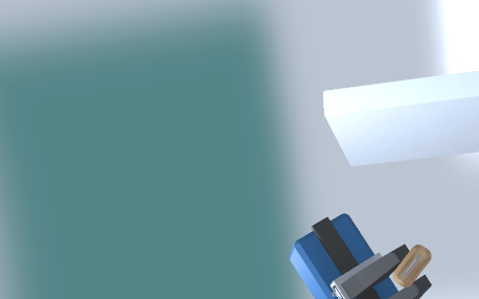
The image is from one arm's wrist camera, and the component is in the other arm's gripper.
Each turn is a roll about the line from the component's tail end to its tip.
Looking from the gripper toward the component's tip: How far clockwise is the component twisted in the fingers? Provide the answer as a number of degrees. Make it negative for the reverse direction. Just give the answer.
+19
